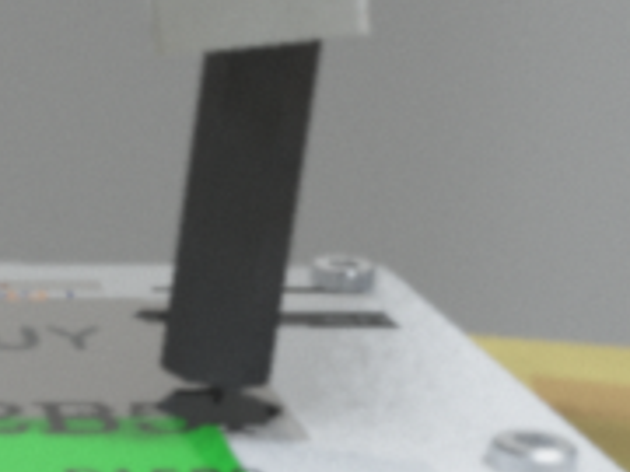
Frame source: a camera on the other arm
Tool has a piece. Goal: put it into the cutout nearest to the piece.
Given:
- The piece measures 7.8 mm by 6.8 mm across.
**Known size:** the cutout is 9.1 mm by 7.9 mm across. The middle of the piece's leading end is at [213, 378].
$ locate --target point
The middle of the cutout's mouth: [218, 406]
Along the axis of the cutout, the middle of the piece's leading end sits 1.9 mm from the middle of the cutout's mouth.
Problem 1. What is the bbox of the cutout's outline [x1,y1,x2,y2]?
[157, 389, 280, 425]
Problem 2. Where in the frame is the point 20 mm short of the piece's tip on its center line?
[256, 93]
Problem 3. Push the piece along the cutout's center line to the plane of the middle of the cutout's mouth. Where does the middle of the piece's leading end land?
[212, 405]
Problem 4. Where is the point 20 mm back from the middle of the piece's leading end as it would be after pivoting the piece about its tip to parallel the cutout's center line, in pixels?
[232, 94]
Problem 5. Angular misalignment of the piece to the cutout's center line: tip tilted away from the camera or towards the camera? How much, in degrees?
Towards, 6°
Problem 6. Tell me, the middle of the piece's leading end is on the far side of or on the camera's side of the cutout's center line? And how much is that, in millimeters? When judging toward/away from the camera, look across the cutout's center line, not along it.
Far side, 0.3 mm
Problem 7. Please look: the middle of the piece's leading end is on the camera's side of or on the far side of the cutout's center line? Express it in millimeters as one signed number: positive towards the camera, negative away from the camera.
-0.3
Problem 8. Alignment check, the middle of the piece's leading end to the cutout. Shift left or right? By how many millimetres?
Right, 0.5 mm
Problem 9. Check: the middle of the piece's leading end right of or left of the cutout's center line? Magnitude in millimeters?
Left, 0.5 mm
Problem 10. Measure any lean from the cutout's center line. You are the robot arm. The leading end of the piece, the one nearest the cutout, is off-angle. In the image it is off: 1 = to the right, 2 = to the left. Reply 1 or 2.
2
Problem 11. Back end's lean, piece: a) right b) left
a
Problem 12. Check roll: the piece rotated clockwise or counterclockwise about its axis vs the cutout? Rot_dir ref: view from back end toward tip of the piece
Clockwise
